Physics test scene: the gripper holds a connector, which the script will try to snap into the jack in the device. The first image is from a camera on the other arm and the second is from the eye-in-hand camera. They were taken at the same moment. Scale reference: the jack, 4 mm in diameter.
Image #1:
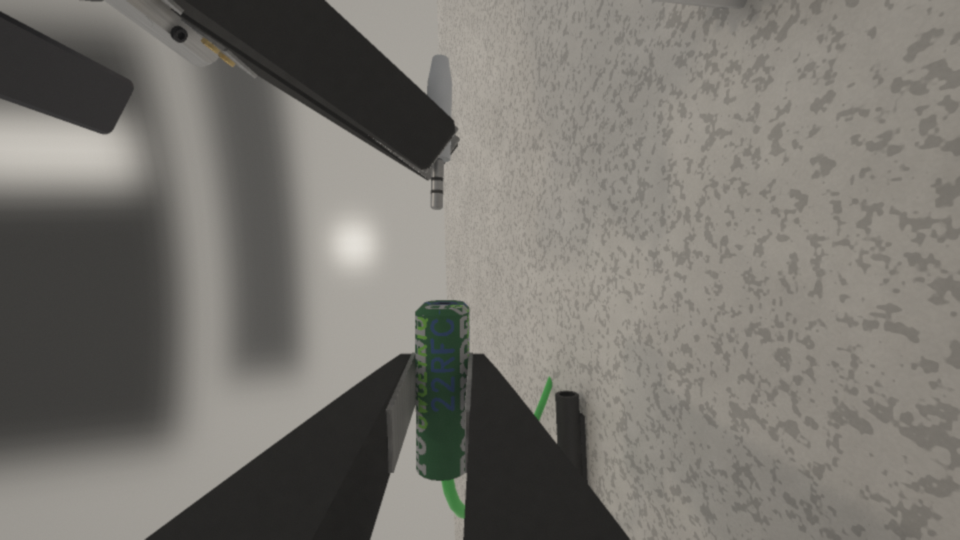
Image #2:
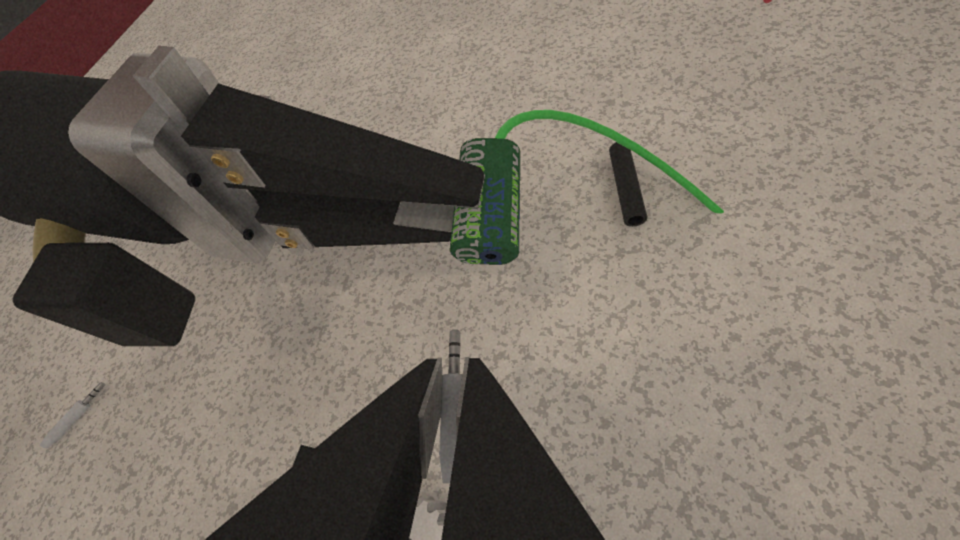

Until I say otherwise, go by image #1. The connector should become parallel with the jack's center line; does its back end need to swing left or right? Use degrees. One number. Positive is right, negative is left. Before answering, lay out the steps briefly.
Tip at (436, 209)
30 mm back along its center line: (439, 102)
If it were straight, that would be at (436, 99)
The difference has a component of 3.3 px right
At about 3.62 px/mm, that's 3.3 / 3.62 = 0.9 mm
Its back end leans asin(0.9 / 30) = 2° that way, so its tip points left
=> -2
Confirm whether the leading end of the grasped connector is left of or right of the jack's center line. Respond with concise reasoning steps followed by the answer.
Tip at (436, 209), jack at (444, 303)
Gap along the axis ≈ 27.8 mm
Pushed straight in, it lands at (437, 308)
Its miss has a component of 7.5 px left
Scale that way ≈ 3.4 px/mm
Offset = 7.5 / 3.4 = 2.2 mm
=> Left
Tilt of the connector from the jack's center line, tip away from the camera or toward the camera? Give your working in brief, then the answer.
If it were straight, the connector would be seen about 96° from end-on
It's seen about 99° from end-on
Its back end leans 99 - 96 = 3° away from the camera, so its tip points toward the camera
=> Toward
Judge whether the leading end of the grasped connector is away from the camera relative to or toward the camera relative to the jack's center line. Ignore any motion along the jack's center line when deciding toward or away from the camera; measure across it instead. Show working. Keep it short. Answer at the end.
Image #1: tip at (436, 209), jack at (444, 303)
Image #2: tip at (455, 330), jack at (490, 256)
Let g be the gap along the axis, d the offset away from image #1's camera, and s the offset to the right in image #1
s ≈ -2.2 mm
In image #1 it looks 26.2 mm out along the axis: 0.99 g + 0.13 d = 26.2
In image #2 it looks -10.0 mm across the axis (right is positive): 0.99 d + 0.13 s = -10.0
Solving: g = 27.8 mm, d = -9.8 mm
=> Toward
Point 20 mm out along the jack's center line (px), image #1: (444, 238)
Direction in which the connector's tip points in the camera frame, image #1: [-0.03, 1.00, -0.01]
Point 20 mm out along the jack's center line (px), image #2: (488, 310)
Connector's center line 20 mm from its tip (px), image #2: (453, 396)
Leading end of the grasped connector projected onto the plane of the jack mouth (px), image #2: (462, 253)
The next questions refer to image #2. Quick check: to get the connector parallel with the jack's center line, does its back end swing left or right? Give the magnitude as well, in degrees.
3° left
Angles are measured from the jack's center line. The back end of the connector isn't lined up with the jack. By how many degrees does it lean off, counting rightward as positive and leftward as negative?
+3°
